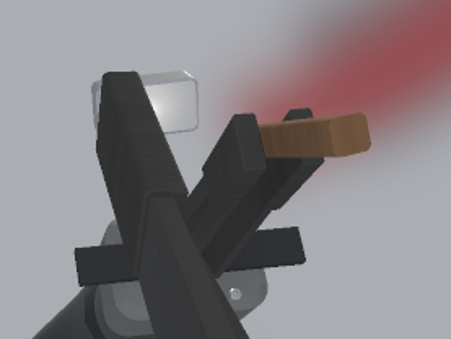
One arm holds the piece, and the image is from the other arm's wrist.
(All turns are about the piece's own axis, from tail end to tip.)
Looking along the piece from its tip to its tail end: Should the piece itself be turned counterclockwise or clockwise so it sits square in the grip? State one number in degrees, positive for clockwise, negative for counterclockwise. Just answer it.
8.0
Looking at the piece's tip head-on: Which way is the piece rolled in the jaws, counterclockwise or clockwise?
counterclockwise
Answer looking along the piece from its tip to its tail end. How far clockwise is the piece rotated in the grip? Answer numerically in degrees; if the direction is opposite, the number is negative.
-8.0
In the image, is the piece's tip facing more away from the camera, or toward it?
toward
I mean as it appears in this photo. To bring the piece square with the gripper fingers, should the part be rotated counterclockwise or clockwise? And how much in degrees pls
clockwise, 8.0 degrees
